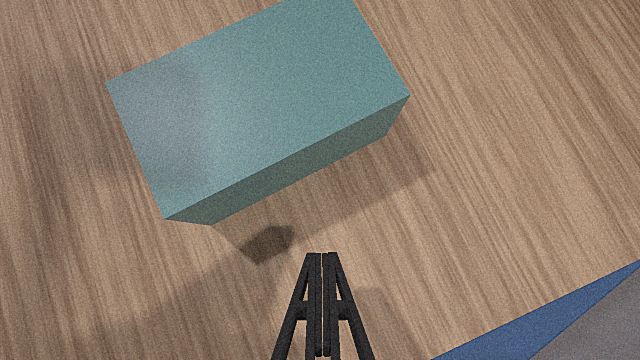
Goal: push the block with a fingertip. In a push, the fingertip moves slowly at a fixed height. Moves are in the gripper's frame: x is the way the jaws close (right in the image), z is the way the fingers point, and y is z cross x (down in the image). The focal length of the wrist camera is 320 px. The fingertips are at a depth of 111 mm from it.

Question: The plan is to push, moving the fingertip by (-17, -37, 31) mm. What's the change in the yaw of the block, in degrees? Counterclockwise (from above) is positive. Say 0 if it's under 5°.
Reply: 0

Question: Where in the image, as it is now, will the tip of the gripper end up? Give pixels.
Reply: (274, 126)

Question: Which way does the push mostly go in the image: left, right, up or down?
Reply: up

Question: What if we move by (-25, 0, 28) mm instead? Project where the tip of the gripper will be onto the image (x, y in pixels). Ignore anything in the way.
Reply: (262, 212)

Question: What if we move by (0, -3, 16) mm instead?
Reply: (321, 223)

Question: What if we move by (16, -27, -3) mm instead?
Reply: (373, 198)

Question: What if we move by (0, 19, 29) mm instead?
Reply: (321, 245)

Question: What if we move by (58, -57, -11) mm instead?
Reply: (576, 102)

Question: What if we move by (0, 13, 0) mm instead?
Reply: (322, 284)

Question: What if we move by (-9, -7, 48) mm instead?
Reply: (302, 174)

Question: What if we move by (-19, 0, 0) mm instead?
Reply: (266, 257)
